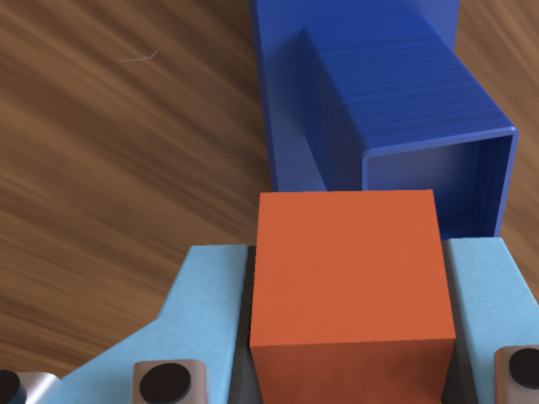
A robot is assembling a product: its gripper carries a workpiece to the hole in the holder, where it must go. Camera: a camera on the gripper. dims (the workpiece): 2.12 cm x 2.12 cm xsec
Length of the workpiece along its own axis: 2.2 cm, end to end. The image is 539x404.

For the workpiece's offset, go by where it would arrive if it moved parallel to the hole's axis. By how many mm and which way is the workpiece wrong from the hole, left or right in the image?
15 mm left

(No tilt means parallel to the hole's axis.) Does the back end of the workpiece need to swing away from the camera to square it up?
No

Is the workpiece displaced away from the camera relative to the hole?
No

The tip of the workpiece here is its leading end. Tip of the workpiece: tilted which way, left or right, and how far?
15.4° to the right

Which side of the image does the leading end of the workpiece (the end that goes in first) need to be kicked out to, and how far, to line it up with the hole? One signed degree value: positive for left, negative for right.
15.4°

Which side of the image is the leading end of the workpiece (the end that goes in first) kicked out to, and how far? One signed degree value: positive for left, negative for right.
-15.4°
